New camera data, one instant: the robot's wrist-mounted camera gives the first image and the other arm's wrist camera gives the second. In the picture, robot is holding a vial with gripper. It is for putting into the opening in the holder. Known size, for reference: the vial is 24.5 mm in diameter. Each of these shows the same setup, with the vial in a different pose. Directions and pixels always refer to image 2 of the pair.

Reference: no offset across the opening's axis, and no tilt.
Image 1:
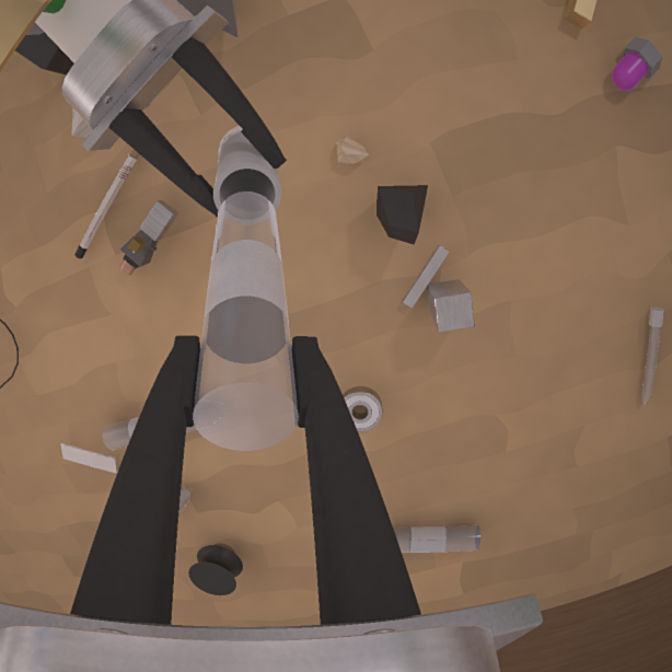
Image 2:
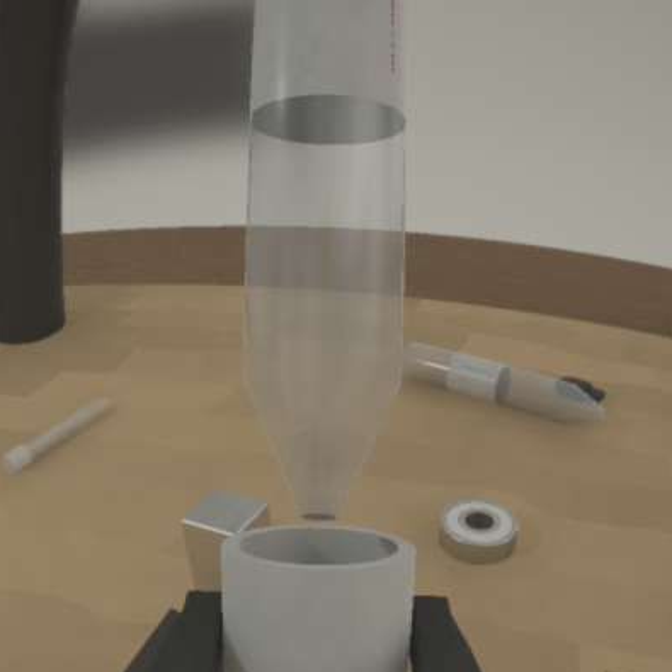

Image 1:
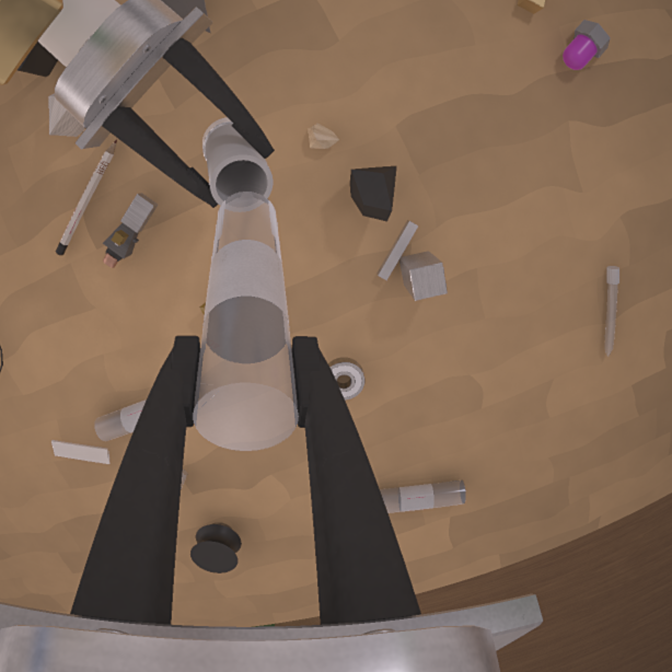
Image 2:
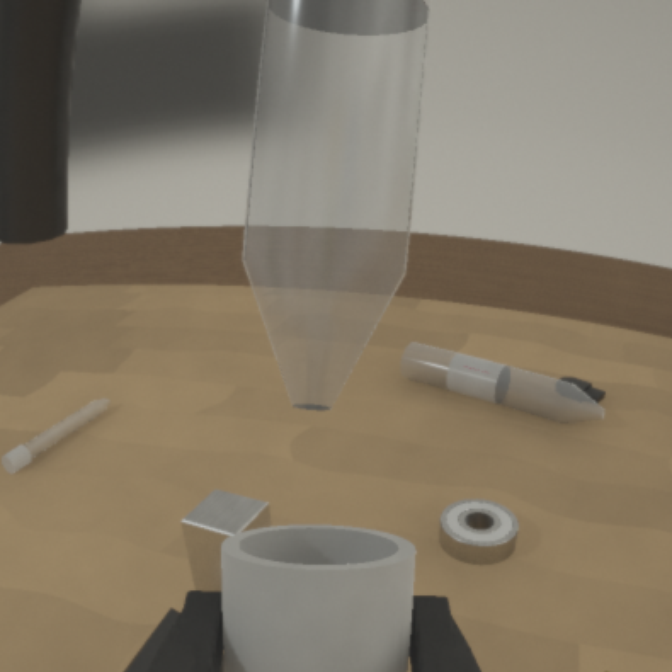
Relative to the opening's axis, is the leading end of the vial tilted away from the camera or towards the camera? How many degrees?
away, 6.3 degrees
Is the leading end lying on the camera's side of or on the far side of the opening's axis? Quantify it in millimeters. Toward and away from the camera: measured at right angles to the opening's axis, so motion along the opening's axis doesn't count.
camera's side, 1.4 mm

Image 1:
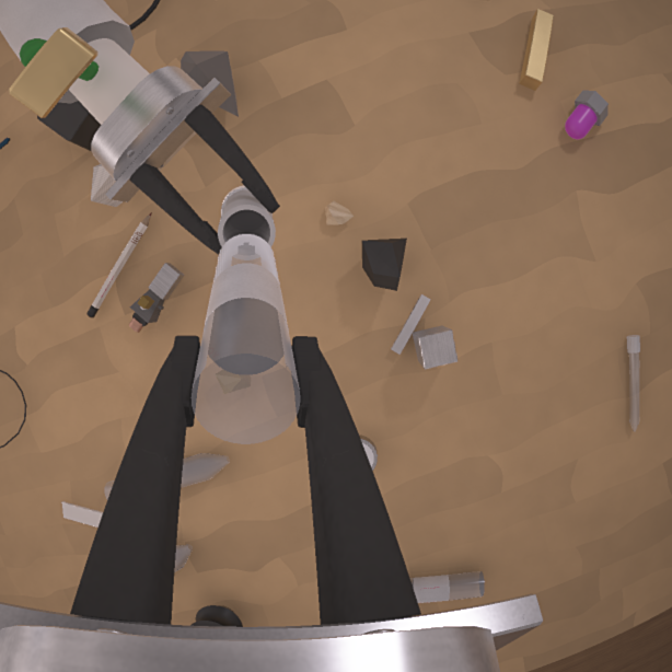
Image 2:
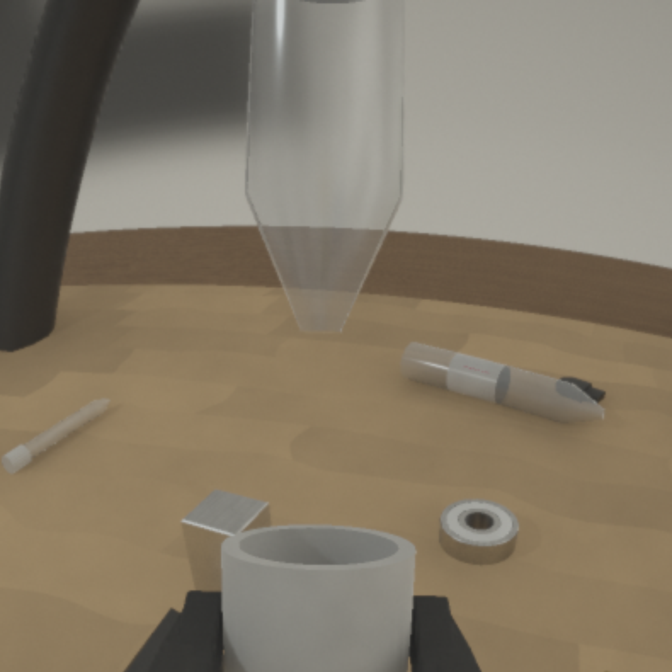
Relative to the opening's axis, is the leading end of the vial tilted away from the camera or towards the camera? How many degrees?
0.0 degrees
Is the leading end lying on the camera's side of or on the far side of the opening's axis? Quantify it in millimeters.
camera's side, 0.4 mm
